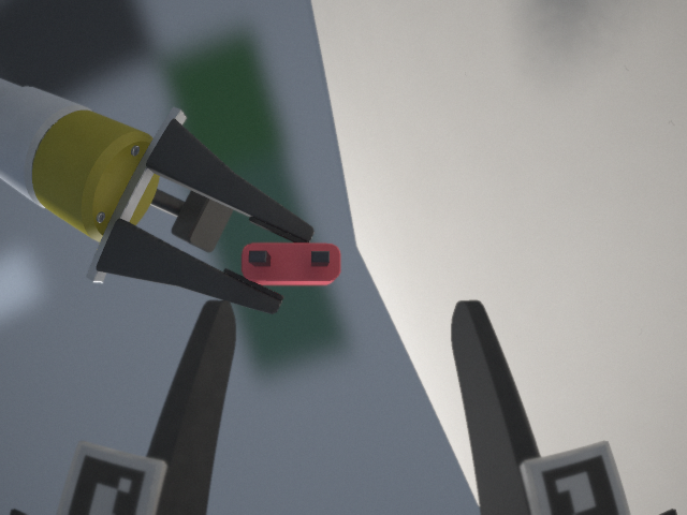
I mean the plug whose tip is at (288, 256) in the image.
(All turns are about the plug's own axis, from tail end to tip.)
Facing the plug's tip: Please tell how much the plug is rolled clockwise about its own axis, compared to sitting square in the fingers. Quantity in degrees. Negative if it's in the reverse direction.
-25

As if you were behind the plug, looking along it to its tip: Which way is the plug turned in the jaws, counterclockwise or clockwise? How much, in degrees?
25° clockwise

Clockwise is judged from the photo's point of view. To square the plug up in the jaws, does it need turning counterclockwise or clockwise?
clockwise
